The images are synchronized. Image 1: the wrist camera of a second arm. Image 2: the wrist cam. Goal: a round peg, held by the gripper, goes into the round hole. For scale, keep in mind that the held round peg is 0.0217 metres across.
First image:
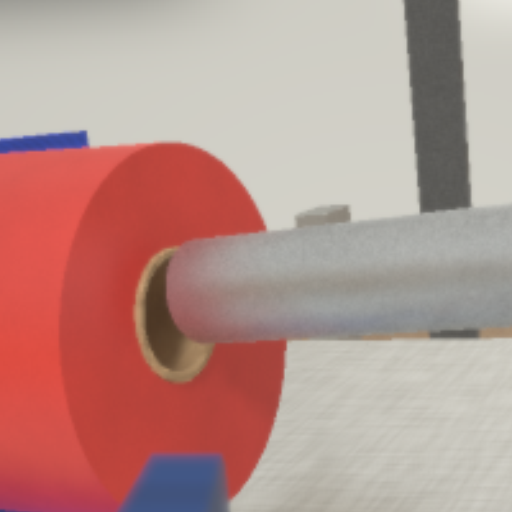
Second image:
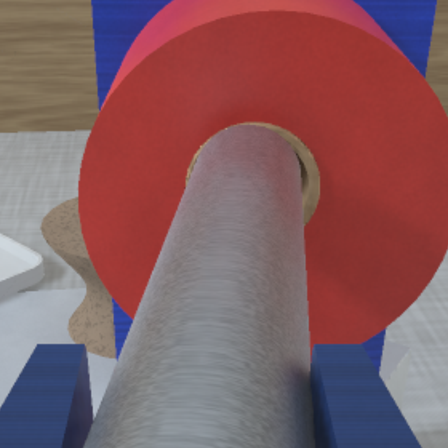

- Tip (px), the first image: [201, 292]
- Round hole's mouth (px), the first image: [181, 315]
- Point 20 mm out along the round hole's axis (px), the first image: [261, 316]
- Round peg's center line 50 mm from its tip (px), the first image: [408, 274]
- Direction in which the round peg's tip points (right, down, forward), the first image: [-0.87, 0.00, 0.50]
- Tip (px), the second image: [247, 178]
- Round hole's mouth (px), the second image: [252, 190]
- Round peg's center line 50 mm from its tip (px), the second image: [231, 276]
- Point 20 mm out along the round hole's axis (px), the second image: [256, 230]
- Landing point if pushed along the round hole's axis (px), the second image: [246, 166]
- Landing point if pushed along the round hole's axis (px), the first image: [173, 292]
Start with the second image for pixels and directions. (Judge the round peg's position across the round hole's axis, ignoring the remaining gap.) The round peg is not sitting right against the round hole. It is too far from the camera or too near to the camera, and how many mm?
Too near to the camera, by 6 mm.
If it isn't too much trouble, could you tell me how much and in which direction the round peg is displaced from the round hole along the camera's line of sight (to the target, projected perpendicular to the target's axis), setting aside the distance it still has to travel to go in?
6 mm toward the camera
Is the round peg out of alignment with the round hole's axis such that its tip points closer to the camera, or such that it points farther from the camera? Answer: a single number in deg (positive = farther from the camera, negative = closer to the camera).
+5
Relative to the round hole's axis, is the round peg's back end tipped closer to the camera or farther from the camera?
Closer
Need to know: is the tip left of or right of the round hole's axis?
Left
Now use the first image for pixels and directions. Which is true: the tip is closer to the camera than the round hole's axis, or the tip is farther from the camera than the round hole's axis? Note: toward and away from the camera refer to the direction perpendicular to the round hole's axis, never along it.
Closer
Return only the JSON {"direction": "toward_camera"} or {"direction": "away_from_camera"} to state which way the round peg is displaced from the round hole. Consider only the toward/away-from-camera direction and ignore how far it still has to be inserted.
{"direction": "toward_camera"}
